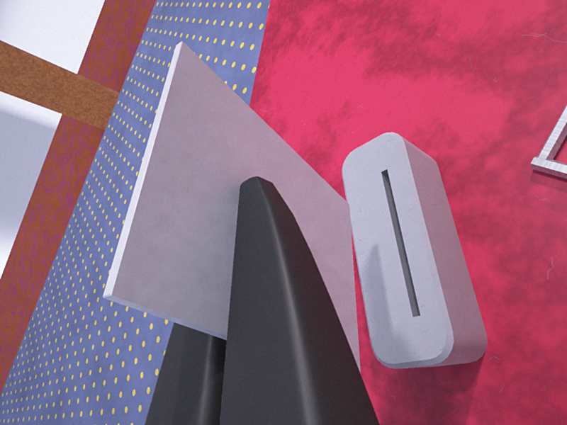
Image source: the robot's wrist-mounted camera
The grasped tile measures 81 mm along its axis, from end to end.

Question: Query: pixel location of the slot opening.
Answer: [399, 237]
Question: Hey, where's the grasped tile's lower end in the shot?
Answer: [351, 283]
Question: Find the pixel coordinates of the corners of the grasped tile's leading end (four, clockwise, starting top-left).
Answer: [344, 207], [349, 205], [361, 381], [354, 382]
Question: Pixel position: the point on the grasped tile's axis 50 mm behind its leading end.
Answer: [254, 215]
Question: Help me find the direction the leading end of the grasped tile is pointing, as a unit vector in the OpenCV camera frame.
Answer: [0.59, 0.45, 0.67]
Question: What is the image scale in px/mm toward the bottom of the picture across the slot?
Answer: 2.5
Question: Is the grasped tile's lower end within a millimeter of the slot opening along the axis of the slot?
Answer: no
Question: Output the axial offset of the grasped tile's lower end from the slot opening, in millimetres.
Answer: 32.5 mm
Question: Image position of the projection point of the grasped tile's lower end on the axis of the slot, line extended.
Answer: [350, 219]
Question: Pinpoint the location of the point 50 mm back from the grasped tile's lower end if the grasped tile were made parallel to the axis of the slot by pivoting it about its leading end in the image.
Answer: [229, 260]
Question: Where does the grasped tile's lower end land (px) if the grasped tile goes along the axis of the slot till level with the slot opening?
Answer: [402, 293]
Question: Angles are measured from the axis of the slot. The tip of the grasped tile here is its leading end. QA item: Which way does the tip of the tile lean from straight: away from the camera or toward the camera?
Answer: The tip leans 3° away from the camera.
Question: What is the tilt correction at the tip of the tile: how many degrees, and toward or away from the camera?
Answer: 3° toward the camera
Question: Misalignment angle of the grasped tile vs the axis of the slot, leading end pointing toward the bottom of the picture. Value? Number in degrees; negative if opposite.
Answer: 14
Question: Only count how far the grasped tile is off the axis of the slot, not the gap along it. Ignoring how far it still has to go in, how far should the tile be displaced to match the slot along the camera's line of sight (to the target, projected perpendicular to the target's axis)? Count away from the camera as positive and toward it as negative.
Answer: +7.6 mm
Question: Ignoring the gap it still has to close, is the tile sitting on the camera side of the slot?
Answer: Yes
